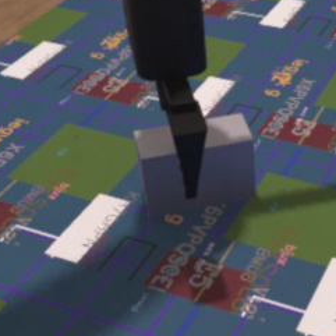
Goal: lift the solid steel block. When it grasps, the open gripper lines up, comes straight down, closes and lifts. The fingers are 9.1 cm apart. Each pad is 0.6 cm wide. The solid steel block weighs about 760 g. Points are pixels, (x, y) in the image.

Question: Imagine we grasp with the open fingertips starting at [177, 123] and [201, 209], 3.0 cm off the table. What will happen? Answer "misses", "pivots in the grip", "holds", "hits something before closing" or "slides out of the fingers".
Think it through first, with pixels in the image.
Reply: Way in: clear.
The fingers overlap it by 1.6 cm from their tips.
Width at the pads: 3.0 cm
Once gripped, the pads press on it head-on.
Weight: about 760 g
Center of mass: [196, 165], 0.5 cm horizontally from the middle of where it's gripped
The pads can hold that.
Answer: holds
